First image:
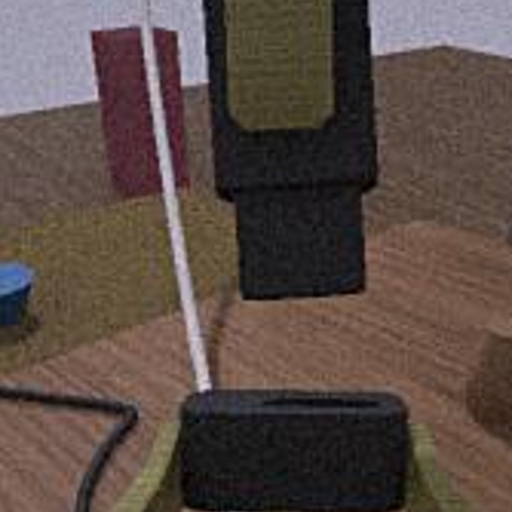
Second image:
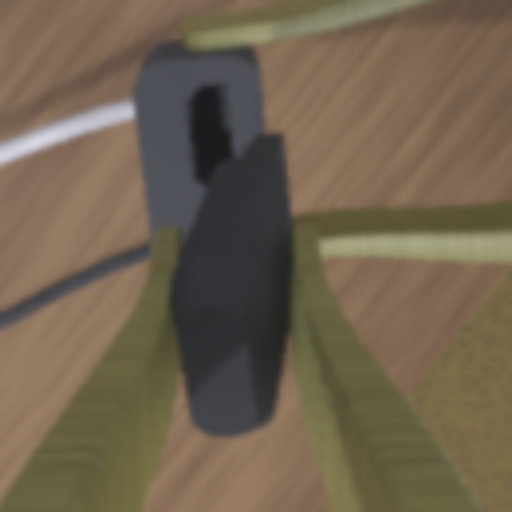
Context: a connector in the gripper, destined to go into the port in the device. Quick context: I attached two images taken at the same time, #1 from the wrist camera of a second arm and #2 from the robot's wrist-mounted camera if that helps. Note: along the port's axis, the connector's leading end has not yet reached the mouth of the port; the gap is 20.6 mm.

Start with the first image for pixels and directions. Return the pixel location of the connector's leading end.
(303, 296)
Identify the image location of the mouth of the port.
(320, 403)
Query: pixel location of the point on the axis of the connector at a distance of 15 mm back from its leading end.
(298, 208)
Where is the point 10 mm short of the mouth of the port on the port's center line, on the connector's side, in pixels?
(321, 350)
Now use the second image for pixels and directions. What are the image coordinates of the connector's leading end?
(268, 188)
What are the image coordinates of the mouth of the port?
(211, 140)
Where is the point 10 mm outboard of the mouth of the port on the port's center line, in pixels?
(209, 156)
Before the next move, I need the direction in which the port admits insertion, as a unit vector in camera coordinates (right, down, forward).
[0.00, -0.39, 0.92]
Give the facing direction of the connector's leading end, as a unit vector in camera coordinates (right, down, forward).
[0.14, -0.46, 0.88]
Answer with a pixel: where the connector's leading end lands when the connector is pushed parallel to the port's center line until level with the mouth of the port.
(265, 152)
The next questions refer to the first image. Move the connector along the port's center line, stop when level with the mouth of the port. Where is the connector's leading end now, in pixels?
(302, 413)
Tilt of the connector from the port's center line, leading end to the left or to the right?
Right
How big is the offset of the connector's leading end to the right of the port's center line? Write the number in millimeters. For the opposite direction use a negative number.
-3.4
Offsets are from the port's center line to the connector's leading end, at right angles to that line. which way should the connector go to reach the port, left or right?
right
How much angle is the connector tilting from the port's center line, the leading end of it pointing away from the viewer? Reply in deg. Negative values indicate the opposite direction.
-9
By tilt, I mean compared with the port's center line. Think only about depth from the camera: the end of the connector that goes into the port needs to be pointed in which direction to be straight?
Away from the camera
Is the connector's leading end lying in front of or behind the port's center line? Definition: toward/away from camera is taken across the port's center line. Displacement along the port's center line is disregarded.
In front
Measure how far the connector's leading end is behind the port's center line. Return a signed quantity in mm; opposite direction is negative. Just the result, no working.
-10.3
